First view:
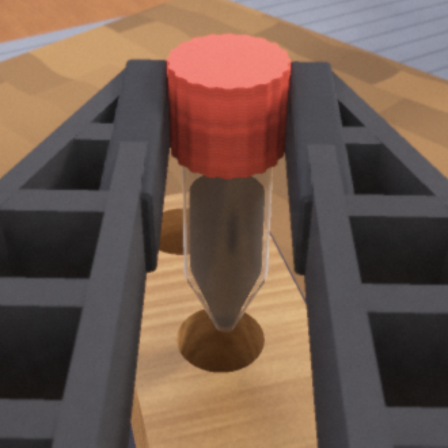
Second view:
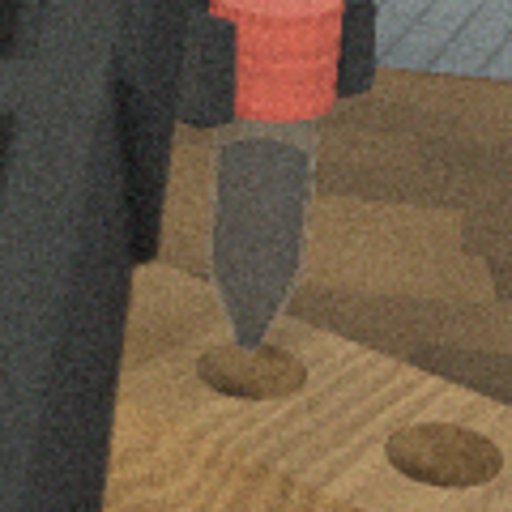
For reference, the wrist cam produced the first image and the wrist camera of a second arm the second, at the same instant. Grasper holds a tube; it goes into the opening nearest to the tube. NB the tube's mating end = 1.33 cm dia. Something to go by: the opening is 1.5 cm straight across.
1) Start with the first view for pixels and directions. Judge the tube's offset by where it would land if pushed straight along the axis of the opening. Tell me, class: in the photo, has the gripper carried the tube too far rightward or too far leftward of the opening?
It has carried it too far rightward.
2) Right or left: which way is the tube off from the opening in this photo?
It's off to the right.
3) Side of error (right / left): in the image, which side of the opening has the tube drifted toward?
Right
